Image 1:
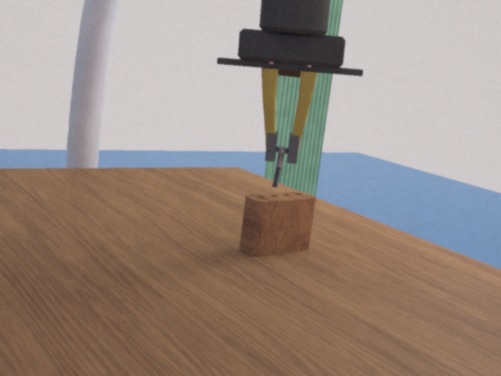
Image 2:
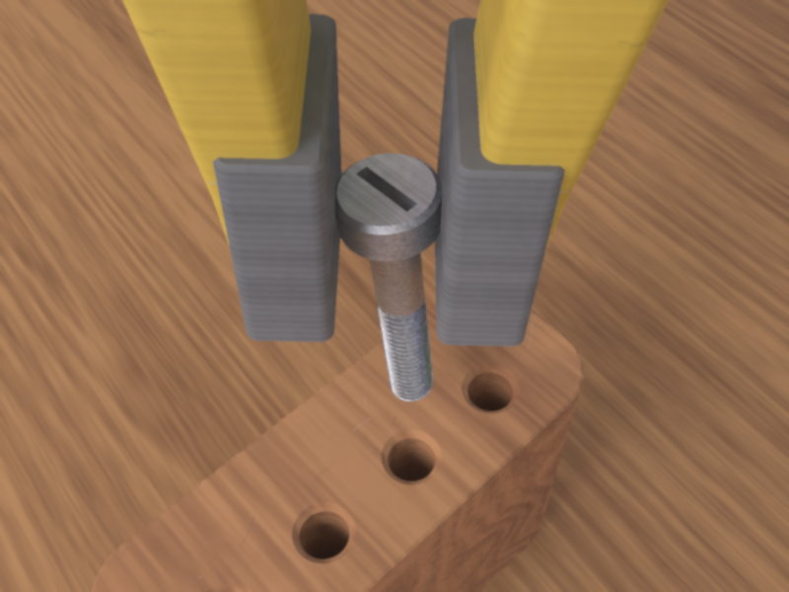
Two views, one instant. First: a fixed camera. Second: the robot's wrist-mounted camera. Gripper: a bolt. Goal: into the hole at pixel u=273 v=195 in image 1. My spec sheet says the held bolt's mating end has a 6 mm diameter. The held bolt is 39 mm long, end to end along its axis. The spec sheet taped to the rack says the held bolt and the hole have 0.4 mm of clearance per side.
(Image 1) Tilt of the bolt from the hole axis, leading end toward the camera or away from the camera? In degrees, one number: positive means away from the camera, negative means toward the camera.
0
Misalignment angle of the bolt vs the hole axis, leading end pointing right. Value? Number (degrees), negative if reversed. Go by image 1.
-4
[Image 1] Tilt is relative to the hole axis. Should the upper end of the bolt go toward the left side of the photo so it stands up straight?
Yes
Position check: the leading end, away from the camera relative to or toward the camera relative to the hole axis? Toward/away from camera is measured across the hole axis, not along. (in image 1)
toward
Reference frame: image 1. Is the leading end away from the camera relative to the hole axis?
no
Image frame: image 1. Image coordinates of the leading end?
[274, 187]
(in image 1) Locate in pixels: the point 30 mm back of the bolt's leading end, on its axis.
[280, 156]
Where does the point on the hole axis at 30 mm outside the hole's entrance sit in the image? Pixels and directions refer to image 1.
[277, 165]
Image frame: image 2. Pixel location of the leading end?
[411, 383]
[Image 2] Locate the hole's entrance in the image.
[411, 456]
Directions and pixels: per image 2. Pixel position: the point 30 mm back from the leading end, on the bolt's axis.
[393, 243]
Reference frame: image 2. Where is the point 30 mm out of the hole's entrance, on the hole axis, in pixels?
[411, 338]
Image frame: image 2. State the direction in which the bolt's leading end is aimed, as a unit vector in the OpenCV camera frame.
[0.08, 0.60, 0.80]
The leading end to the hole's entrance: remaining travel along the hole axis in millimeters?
10 mm
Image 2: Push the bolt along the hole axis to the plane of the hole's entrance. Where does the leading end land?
[411, 418]
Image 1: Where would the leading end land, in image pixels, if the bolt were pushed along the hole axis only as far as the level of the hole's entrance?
[273, 197]
